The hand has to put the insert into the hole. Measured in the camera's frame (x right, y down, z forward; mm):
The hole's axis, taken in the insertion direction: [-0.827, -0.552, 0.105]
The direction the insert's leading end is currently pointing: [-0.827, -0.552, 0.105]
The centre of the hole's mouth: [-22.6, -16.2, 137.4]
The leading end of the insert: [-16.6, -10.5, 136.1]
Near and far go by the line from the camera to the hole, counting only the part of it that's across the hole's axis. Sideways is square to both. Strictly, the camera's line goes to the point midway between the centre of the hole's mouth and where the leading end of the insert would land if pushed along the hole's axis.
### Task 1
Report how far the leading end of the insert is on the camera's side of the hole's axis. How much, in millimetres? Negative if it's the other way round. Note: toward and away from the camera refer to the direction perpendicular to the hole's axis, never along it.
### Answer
0
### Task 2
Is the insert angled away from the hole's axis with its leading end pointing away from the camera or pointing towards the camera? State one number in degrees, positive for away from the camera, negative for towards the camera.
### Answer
0
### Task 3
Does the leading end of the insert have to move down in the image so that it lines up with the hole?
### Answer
no
